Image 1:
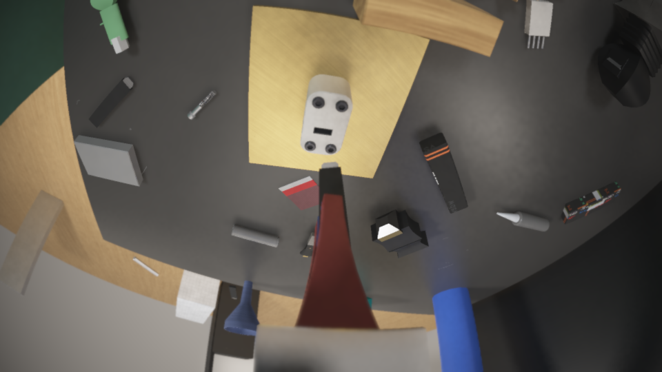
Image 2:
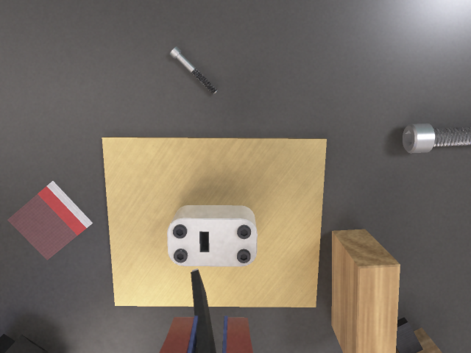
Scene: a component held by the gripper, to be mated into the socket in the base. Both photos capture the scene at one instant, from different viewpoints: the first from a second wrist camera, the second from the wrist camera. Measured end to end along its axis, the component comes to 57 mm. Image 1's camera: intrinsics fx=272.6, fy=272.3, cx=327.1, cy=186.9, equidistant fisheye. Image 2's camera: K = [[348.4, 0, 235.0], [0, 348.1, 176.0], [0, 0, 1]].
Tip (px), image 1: (329, 163)
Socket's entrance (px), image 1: (322, 131)
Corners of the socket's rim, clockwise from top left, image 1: (314, 127), (331, 130), (330, 135), (313, 132)
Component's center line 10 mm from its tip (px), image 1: (330, 177)
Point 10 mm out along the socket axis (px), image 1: (322, 144)
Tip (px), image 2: (197, 275)
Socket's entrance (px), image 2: (204, 241)
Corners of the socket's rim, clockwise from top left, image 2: (200, 232), (208, 232), (208, 251), (200, 251)
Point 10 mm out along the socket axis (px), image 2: (202, 252)
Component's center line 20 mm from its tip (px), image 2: (201, 308)
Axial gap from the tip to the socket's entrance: 21.3 mm
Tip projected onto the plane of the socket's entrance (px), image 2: (203, 249)
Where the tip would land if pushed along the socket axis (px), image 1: (329, 133)

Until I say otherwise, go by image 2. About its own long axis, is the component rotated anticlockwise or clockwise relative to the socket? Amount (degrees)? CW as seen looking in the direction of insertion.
16° anticlockwise

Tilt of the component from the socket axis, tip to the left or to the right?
Left

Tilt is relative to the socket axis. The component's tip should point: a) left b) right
b

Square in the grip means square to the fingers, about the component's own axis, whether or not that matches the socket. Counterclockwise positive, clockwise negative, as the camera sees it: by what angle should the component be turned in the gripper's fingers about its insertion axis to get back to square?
-16°

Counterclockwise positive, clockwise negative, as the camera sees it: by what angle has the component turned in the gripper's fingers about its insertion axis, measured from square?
16°

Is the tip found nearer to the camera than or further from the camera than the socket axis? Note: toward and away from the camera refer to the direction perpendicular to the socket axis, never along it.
Further

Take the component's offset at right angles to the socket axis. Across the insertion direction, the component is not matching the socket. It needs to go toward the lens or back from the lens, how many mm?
Toward the lens, 3.4 mm.

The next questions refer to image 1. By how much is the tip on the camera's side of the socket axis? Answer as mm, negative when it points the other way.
-1.2

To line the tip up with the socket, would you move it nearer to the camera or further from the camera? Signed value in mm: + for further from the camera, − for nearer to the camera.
-1.2

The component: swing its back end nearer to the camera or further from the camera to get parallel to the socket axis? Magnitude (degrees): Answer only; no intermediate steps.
10° further

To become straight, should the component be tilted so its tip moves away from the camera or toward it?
It should be tilted so its tip moves toward the camera.
